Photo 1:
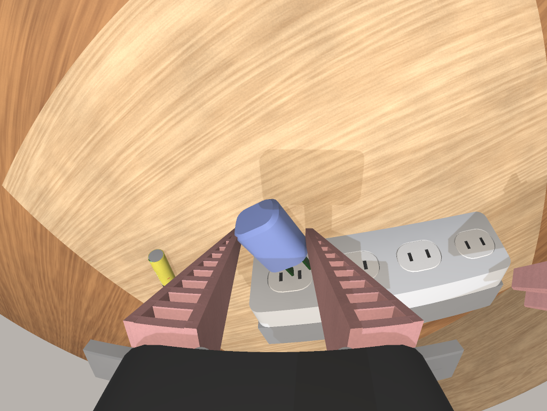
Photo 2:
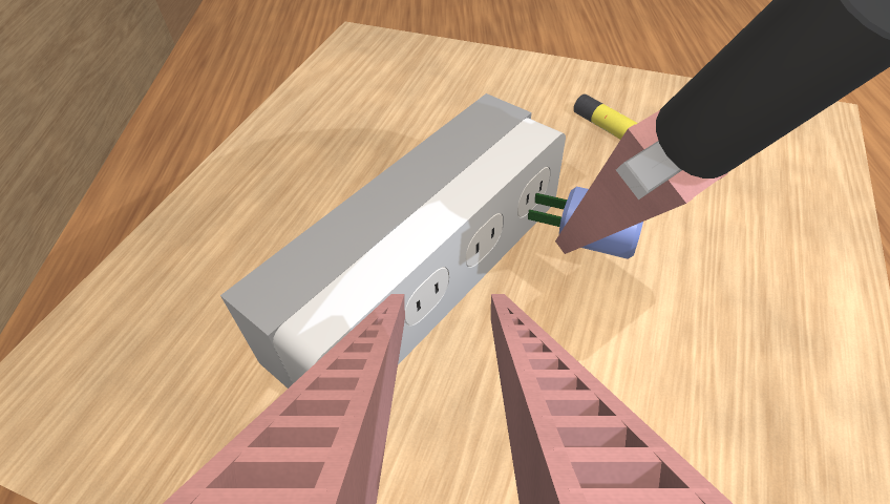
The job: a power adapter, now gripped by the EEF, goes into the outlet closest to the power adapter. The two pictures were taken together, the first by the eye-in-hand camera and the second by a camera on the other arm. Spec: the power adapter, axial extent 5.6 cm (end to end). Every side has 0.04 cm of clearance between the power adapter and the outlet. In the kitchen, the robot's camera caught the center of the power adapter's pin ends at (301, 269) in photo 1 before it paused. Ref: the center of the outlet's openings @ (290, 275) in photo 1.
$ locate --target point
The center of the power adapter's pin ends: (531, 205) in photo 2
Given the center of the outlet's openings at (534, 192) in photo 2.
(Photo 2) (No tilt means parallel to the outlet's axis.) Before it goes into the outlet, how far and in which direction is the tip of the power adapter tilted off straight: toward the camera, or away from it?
11° toward the camera
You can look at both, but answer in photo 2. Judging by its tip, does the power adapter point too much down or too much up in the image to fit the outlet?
down
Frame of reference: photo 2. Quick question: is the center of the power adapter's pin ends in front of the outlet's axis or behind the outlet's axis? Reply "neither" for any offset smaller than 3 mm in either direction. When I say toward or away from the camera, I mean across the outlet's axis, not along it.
In front
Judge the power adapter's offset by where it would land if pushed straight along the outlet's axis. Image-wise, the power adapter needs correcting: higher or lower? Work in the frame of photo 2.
Higher
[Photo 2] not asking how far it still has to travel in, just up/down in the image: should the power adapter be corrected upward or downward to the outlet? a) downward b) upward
b
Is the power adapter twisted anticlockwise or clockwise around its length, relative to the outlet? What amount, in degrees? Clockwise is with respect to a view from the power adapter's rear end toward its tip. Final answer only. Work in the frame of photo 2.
2° anticlockwise
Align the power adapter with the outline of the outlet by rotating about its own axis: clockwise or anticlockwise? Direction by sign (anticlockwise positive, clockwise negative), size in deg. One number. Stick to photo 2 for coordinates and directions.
-2
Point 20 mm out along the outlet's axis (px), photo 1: (283, 257)
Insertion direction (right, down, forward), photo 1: [0.24, 0.74, 0.63]
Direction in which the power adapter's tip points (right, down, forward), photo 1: [0.52, 0.64, 0.57]
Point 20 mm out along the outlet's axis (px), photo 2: (566, 208)
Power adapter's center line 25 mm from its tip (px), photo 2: (578, 216)
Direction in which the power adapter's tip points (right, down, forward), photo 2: [-0.93, -0.25, 0.28]
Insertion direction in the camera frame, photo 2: [-0.77, -0.46, 0.43]
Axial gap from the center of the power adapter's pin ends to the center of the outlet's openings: 4.1 mm
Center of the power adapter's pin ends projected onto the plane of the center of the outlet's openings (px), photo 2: (525, 202)
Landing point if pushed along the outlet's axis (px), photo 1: (302, 272)
